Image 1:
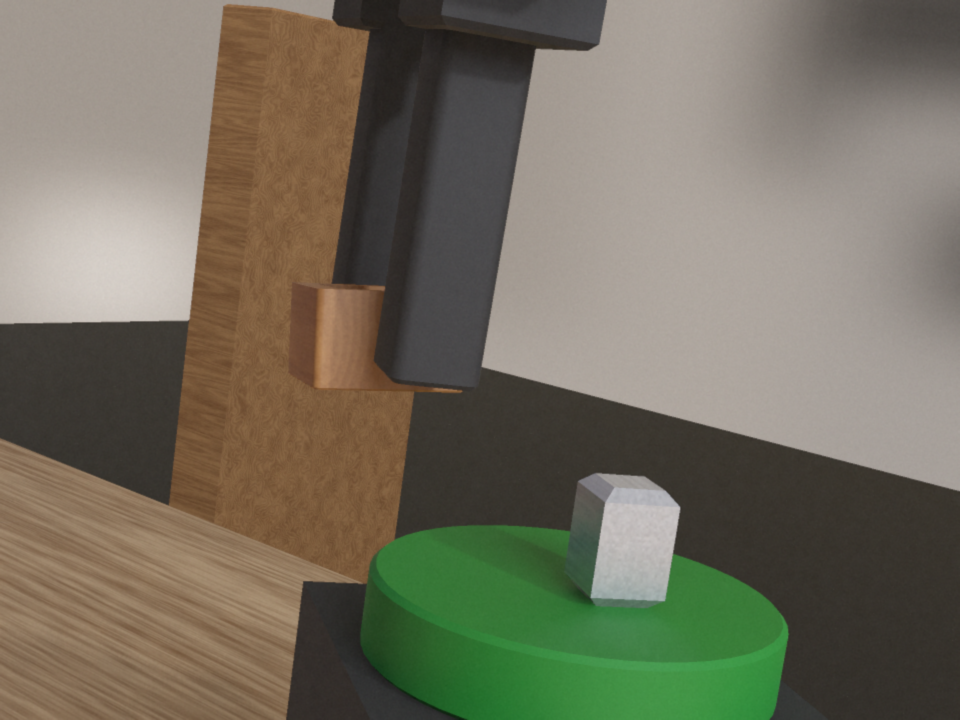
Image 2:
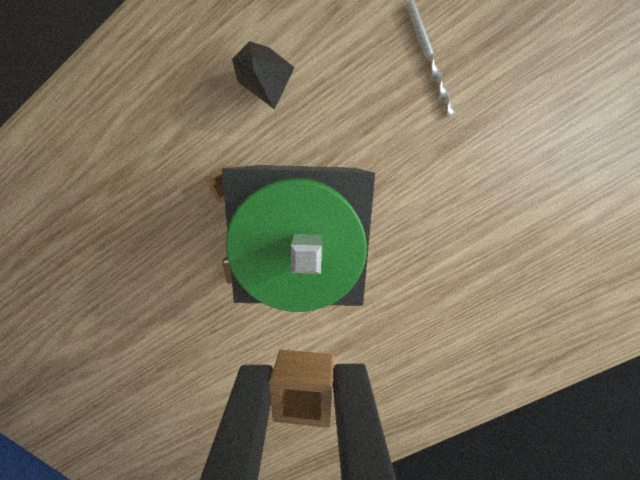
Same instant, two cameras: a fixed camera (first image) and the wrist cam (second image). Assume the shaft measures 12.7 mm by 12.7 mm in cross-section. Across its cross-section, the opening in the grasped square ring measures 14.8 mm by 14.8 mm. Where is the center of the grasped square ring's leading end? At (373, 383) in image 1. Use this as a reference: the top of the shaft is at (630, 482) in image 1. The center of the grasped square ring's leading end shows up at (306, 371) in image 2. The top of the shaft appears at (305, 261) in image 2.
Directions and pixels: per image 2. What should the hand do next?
Tilt the grasped square ring's tail end 5° right and 4° toward the camera, pivoting on its leading end. Shift the grasped square ring 4.2 mm left and 43.9 mm toward the camera. Then guide it straight on.
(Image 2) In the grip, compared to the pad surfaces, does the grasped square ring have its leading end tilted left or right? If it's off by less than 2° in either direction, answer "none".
right
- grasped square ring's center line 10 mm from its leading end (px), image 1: (376, 316)
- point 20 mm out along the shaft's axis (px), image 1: (649, 359)
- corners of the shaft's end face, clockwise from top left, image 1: (595, 473), (644, 476), (665, 490), (614, 487)
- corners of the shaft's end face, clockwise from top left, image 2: (295, 251), (316, 251), (316, 271), (295, 270)
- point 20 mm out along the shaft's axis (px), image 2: (302, 284)
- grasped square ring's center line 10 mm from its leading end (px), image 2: (302, 394)
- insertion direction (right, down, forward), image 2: [0.00, -0.30, 0.95]
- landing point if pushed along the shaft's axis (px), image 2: (307, 349)
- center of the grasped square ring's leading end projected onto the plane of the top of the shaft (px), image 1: (362, 465)
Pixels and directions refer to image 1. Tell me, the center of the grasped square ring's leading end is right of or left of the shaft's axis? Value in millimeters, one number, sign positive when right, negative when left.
-41.3
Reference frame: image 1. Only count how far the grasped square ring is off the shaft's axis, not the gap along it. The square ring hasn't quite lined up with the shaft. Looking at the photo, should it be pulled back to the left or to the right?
It should be pulled back to the right.
